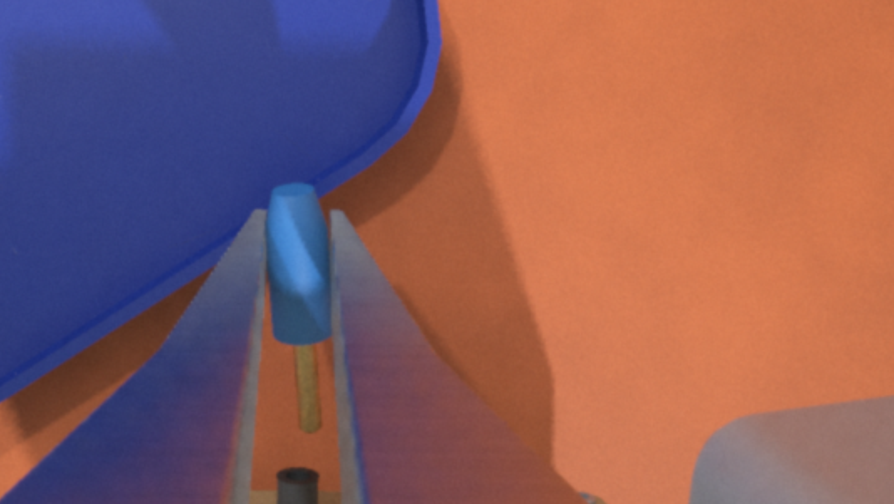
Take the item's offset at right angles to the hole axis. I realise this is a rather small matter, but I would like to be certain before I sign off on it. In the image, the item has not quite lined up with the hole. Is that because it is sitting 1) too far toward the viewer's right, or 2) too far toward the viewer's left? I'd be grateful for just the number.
1

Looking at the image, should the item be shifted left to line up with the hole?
Yes

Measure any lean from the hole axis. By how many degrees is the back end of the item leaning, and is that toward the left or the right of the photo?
4°, toward the left.

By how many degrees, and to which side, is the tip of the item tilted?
4° to the right

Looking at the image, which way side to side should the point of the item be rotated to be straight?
Left

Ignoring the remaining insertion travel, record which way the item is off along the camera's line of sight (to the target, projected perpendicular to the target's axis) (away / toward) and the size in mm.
Away, 3 mm

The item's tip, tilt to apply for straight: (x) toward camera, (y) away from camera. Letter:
x
